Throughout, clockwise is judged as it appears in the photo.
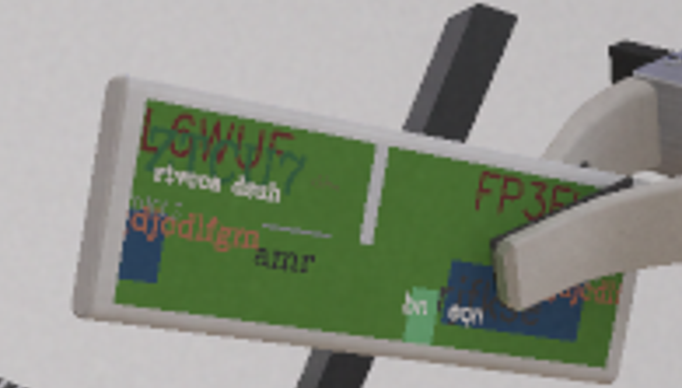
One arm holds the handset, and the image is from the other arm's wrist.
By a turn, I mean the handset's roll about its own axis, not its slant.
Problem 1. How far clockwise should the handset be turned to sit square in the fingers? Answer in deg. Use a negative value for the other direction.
12

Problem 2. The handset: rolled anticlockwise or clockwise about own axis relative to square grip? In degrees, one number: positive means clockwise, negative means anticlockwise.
-12
